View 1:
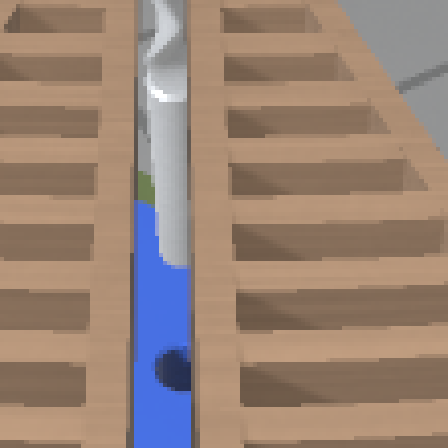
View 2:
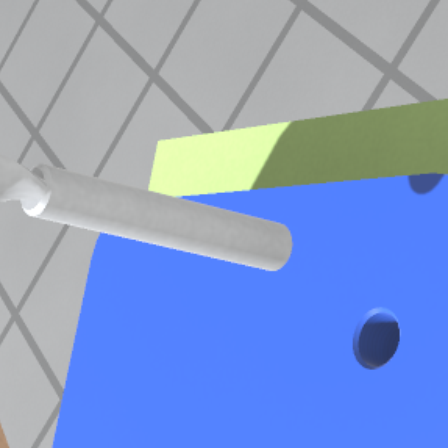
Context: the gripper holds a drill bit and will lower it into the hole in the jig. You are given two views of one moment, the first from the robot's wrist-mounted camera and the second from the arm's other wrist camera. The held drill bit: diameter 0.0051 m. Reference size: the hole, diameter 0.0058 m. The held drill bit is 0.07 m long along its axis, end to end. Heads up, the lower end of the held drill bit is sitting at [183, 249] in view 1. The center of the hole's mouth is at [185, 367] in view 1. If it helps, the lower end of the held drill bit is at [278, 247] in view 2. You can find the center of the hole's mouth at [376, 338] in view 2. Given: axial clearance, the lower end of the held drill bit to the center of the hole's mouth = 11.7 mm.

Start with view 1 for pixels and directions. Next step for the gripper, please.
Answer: Swing the drill bit's rear end 6° away from the viewer, pivoting on its leading end. Shift the drill bit 7.6 mm toward the viewer. Then slide it straight in.
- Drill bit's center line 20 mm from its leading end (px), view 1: [177, 145]
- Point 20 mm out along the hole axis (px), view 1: [184, 261]
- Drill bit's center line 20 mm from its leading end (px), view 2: [127, 211]
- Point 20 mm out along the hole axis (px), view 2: [230, 287]
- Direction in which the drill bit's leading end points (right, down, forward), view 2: [0.85, 0.23, 0.48]
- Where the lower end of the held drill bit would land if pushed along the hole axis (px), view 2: [359, 277]
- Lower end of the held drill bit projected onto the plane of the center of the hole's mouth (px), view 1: [184, 310]
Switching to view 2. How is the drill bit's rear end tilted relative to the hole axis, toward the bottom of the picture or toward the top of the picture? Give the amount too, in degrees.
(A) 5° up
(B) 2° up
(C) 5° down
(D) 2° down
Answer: C
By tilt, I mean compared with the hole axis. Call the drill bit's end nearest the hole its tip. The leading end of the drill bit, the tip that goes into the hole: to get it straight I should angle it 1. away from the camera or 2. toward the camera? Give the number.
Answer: 2
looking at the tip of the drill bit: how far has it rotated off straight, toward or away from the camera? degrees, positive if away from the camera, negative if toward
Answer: +3°
